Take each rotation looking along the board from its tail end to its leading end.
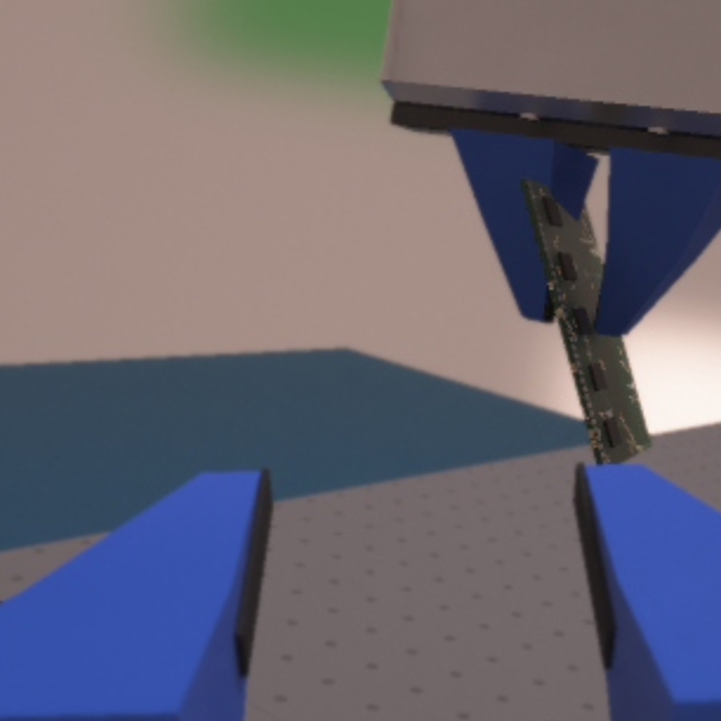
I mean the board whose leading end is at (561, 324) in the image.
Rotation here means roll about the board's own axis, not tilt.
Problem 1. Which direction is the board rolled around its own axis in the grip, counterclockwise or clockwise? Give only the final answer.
clockwise
